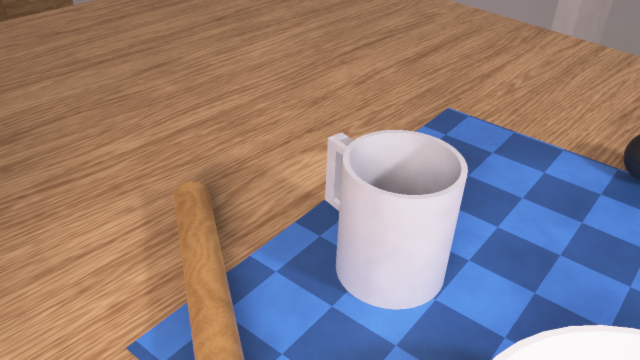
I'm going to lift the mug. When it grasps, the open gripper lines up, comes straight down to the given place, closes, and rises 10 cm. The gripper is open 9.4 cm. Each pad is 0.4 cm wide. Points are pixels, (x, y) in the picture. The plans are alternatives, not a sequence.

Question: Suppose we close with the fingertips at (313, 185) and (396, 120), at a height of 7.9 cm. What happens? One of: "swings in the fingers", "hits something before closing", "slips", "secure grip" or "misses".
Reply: slips

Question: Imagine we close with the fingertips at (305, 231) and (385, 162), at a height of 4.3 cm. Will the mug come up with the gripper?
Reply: Yes.

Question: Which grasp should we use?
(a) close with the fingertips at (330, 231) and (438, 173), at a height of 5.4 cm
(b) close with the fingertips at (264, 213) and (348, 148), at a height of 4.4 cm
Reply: (a)

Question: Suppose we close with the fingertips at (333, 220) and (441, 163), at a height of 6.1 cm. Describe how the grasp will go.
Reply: It's held firmly, and lifts cleanly.

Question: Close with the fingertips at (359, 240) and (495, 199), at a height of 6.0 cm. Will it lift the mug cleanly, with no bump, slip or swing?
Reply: No.

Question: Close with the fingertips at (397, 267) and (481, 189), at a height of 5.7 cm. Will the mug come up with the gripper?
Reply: No

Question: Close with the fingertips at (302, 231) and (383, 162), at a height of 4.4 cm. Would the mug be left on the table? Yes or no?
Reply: No

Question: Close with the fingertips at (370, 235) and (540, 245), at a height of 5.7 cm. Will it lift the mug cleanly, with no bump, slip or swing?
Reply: No.

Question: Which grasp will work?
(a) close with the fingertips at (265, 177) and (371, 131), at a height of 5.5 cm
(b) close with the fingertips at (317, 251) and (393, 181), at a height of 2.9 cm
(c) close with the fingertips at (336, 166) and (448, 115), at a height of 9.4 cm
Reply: (b)
